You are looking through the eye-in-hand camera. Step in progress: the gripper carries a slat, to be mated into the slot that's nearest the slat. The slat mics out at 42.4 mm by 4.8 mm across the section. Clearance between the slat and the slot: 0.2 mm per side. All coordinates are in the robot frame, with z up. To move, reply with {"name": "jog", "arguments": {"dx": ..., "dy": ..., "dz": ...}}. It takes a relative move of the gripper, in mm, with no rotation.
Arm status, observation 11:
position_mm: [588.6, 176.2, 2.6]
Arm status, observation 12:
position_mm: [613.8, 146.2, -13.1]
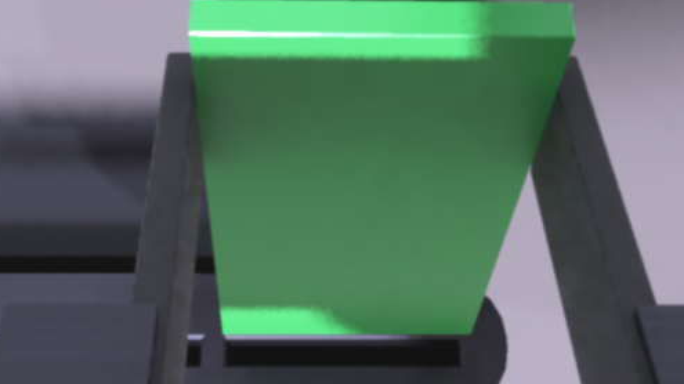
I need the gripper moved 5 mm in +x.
{"name": "jog", "arguments": {"dx": 5.0, "dy": 0.0, "dz": 0.0}}

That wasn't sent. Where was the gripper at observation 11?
[588.6, 176.2, 2.6]
